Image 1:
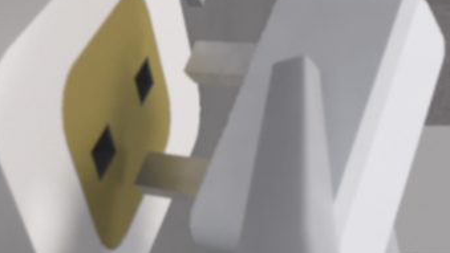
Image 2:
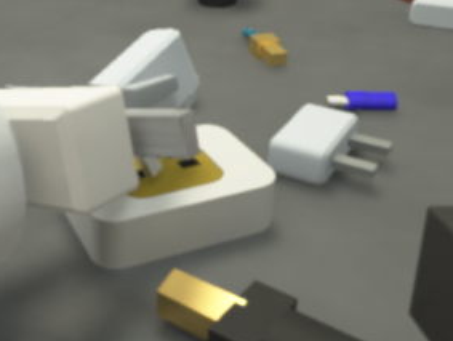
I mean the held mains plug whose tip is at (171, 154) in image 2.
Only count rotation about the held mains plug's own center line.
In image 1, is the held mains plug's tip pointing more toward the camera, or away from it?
Away
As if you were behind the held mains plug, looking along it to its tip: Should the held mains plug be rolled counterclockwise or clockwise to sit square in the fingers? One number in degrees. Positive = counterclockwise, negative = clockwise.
+3
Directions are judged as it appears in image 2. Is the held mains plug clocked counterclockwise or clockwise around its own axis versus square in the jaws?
Clockwise
